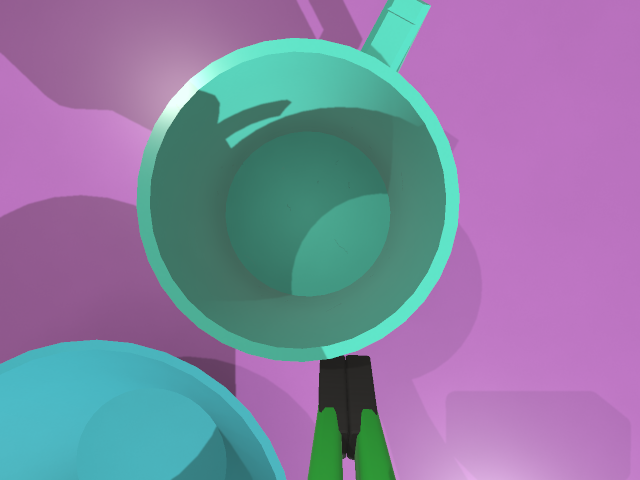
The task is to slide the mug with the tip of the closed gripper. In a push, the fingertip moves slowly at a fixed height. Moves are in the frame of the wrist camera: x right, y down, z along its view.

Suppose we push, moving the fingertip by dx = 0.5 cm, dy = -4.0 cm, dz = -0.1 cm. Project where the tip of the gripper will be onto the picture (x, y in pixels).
(358, 248)

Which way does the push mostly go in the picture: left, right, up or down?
up

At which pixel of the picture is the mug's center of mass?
(312, 197)

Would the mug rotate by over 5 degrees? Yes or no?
Yes
